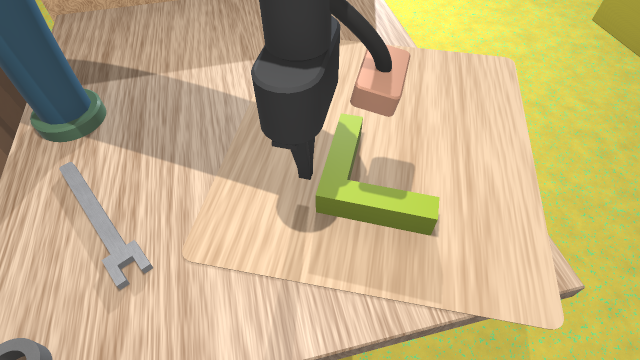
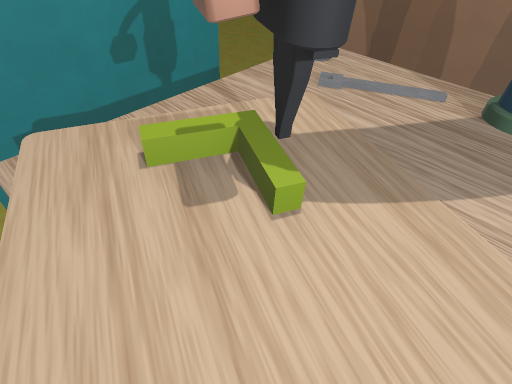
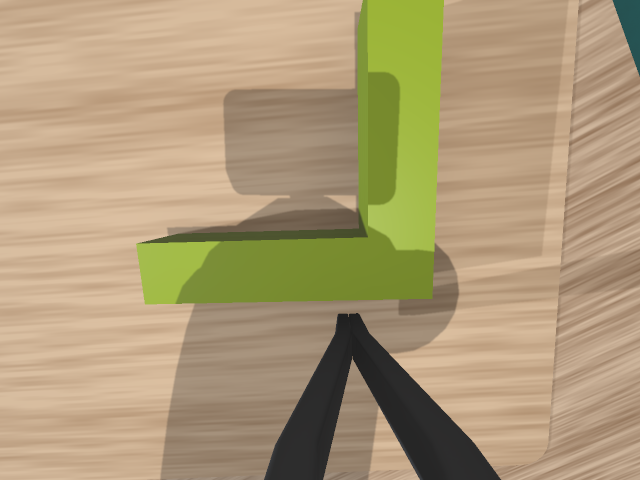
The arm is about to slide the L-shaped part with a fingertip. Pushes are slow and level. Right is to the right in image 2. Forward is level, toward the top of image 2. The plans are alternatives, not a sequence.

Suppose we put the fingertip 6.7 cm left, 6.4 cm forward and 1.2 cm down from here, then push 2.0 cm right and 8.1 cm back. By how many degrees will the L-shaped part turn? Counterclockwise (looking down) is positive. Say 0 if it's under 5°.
-11

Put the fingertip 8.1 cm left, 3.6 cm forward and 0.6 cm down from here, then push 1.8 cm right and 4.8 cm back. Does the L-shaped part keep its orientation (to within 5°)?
Yes.

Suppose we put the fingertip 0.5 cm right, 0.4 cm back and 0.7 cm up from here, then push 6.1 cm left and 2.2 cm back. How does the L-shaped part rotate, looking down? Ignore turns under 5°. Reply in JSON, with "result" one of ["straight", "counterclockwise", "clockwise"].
{"result": "straight"}

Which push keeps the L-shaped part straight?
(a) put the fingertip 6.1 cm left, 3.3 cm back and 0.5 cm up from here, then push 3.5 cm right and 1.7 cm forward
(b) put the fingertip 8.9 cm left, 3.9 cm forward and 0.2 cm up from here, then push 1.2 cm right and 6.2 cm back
(a)

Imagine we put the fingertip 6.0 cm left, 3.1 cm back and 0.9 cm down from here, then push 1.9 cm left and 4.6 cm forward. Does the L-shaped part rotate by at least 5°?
No

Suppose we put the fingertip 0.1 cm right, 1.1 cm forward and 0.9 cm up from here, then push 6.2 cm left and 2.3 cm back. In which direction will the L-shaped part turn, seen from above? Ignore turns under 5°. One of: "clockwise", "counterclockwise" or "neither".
counterclockwise

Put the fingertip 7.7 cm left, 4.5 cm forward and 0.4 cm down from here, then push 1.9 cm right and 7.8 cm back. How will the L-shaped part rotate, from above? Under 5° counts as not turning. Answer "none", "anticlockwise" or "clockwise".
none

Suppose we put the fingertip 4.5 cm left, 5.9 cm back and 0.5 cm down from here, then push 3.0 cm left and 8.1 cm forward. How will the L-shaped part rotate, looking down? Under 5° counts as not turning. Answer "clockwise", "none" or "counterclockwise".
none

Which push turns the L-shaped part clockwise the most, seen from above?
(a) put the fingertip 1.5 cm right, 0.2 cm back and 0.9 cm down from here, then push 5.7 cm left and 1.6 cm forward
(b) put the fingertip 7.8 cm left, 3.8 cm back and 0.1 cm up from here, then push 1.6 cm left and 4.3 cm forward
(b)

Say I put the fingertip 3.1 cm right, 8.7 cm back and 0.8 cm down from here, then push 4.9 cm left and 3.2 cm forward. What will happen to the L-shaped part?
It slides, and turns clockwise by about 10° (seen from above).

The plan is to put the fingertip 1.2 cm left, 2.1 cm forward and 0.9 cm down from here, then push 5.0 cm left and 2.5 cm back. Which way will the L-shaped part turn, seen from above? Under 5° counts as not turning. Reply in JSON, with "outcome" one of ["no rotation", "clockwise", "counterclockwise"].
{"outcome": "counterclockwise"}
